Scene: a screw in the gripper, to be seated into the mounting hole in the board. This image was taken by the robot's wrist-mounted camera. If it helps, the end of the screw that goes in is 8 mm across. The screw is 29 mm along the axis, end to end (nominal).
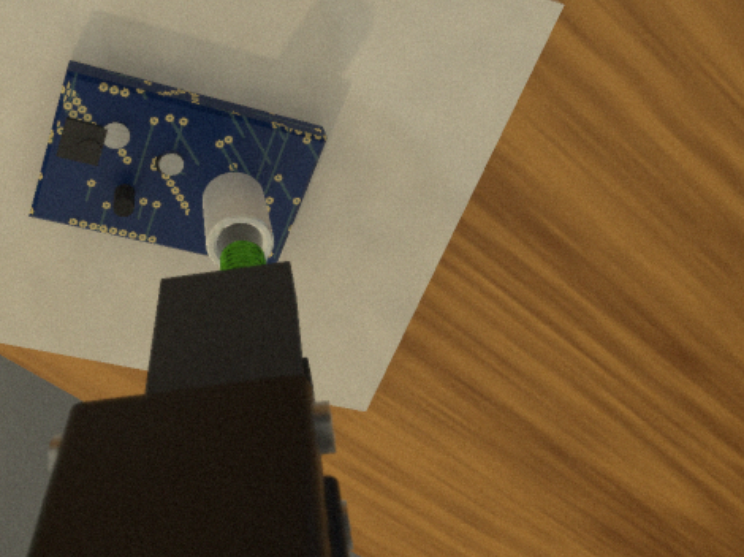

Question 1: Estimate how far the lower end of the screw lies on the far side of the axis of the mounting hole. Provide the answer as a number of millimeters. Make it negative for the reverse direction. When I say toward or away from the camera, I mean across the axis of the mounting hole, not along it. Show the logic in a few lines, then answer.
Tip at (242, 257), mounting hole at (240, 244)
Gap along the axis ≈ 10.6 mm
Pushed straight in, it lands at (237, 224)
Its miss has a component of 20.8 px toward the camera
Scale that way ≈ 4.54 px/mm
Offset = 20.8 / 4.54 = 4.6 mm
Final answer: -4.6
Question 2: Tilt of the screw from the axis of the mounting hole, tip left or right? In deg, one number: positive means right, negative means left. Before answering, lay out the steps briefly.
Tip at (242, 257)
10 mm back along its center line: (243, 297)
If it were straight, that would be at (248, 292)
The difference has a component of 5.6 px left
At about 6.17 px/mm, that's 5.6 / 6.17 = 0.9 mm
Its back end leans asin(0.9 / 10) = 5° that way, so its tip points right
Final answer: 5
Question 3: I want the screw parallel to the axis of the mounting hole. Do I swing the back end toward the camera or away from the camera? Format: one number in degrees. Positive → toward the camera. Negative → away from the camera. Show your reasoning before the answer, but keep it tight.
Tip at (242, 257)
10 mm back along its center line: (243, 297)
If it were straight, that would be at (248, 292)
The difference has a component of 4.5 px away from the camera
At about 5.02 px/mm, that's 4.5 / 5.02 = 0.9 mm
Its back end leans asin(0.9 / 10) = 5° that way, so its tip points toward the camera
Final answer: 5
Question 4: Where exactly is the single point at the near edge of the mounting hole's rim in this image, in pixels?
(237, 225)
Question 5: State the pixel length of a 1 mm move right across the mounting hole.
5.3
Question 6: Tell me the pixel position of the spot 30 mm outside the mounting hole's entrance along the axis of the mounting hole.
(257, 354)
